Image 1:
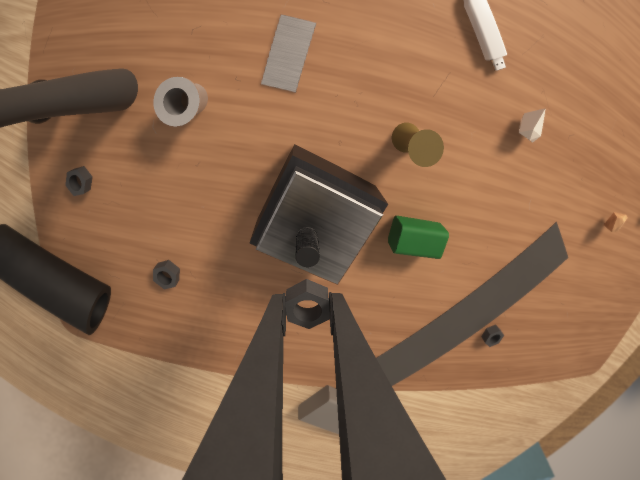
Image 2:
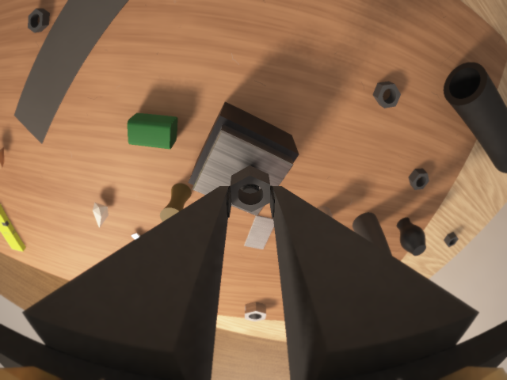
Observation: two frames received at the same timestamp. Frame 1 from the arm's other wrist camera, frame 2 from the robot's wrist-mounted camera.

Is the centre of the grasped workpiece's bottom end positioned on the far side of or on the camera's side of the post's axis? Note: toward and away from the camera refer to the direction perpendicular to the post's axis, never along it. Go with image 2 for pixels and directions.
Camera's side
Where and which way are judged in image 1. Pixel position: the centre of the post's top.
(307, 257)
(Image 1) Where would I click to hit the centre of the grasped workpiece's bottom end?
(307, 297)
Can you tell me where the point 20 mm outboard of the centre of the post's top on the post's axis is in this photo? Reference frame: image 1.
(308, 286)
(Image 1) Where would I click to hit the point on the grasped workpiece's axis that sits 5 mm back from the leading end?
(307, 305)
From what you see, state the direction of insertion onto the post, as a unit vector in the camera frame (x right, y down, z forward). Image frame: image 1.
[-0.04, -0.44, 0.90]
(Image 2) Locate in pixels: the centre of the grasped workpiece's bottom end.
(250, 183)
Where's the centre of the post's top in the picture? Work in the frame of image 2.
(249, 195)
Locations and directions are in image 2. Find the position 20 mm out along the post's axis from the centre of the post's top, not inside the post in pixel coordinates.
(249, 223)
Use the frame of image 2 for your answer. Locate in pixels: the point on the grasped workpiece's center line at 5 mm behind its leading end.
(250, 189)
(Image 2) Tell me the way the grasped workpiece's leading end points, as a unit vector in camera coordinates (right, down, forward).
[-0.01, -0.55, 0.84]
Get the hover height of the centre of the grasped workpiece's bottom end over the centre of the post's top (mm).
8.9 mm
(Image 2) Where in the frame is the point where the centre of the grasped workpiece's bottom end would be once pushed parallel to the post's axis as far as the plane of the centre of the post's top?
(250, 173)
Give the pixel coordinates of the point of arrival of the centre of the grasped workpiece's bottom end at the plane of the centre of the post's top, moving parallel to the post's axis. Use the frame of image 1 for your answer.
(307, 284)
